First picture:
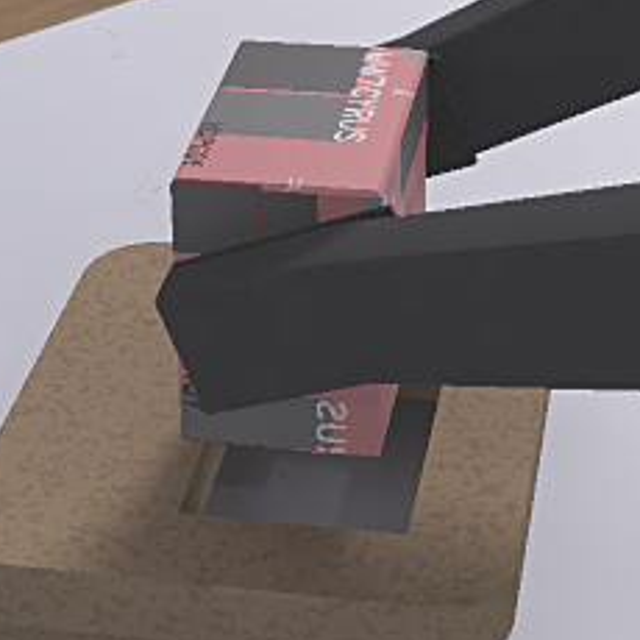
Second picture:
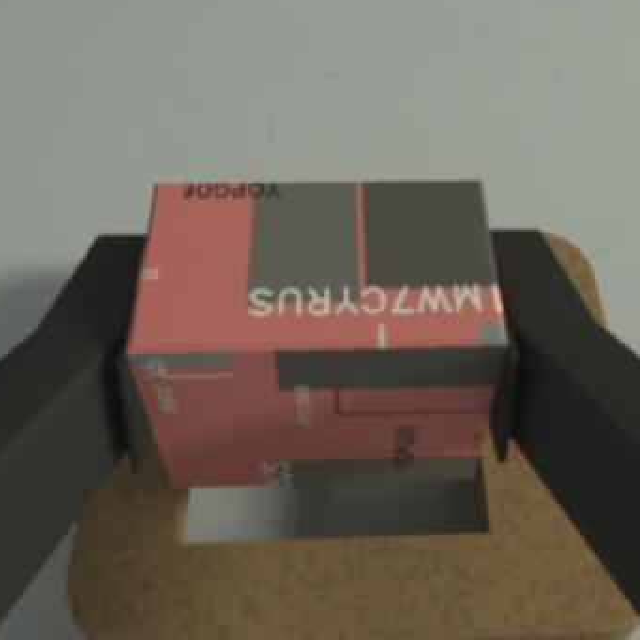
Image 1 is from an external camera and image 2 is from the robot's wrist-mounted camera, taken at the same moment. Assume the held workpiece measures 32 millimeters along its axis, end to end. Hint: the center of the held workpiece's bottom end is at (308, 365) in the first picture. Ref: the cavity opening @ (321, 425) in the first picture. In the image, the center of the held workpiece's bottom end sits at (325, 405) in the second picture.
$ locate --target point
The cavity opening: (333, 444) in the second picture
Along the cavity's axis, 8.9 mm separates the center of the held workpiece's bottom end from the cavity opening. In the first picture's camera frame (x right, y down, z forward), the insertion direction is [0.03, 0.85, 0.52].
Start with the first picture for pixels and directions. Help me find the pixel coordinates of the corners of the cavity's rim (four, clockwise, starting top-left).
(248, 331), (451, 347), (407, 534), (177, 513)
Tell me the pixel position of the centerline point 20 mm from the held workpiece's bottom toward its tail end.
(307, 211)
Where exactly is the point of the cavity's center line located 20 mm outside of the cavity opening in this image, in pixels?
(320, 277)
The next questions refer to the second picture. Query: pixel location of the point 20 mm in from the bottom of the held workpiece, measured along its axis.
(322, 321)
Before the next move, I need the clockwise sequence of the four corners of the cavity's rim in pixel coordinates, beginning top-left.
(193, 366), (469, 359), (490, 532), (173, 544)
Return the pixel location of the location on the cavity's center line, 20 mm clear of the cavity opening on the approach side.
(331, 370)
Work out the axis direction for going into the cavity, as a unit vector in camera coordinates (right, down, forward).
[-0.04, 0.67, 0.75]
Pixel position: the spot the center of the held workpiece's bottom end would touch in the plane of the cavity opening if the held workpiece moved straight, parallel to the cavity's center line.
(326, 435)
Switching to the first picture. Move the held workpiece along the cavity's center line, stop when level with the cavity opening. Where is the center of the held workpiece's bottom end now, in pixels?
(309, 429)
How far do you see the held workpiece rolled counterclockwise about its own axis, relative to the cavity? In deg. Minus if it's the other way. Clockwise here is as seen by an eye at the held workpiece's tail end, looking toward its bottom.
0.0
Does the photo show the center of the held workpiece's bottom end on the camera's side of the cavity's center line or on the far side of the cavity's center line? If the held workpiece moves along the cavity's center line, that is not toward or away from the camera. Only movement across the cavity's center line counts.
Camera's side
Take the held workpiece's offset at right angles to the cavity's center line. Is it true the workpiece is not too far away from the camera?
Yes
